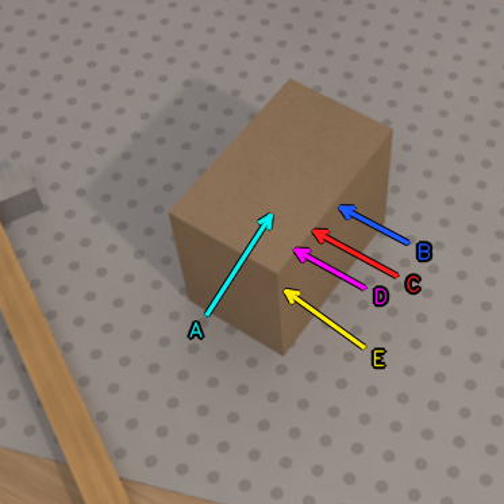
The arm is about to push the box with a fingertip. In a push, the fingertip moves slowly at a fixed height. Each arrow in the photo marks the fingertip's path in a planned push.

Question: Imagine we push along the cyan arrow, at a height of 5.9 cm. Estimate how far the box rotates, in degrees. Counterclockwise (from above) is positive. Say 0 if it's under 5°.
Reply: 0
